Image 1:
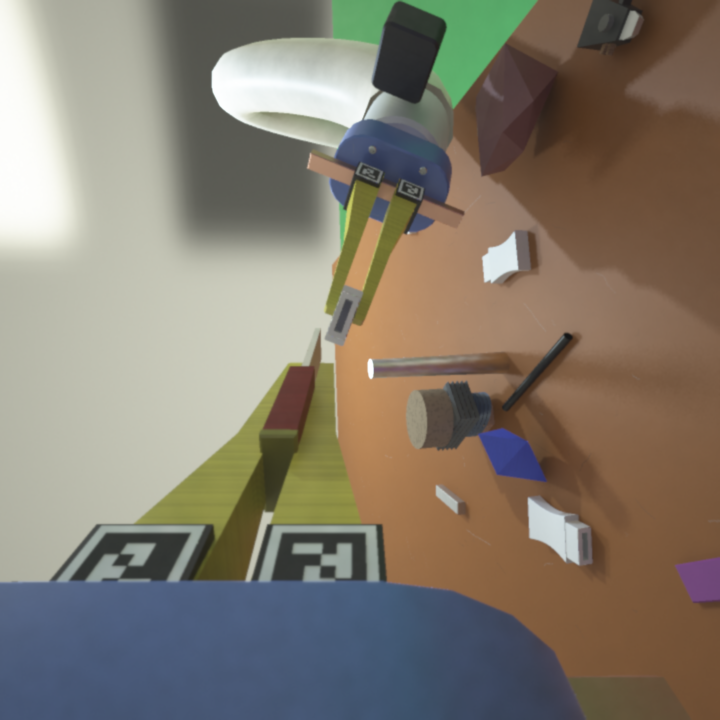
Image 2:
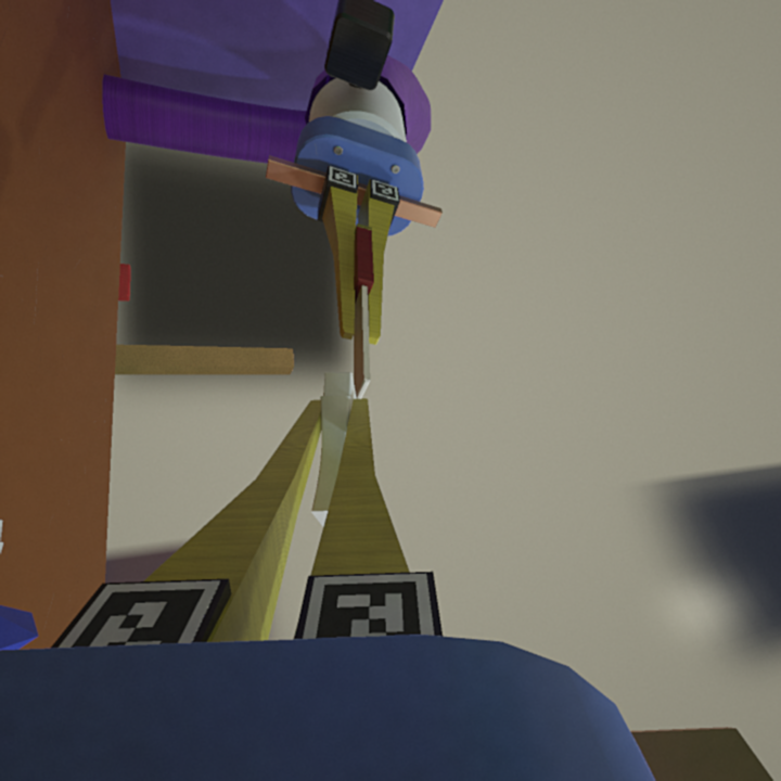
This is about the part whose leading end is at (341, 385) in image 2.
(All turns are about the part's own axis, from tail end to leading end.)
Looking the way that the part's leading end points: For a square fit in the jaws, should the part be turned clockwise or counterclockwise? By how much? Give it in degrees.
0°

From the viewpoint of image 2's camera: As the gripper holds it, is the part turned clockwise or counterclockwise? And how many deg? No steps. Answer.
0°
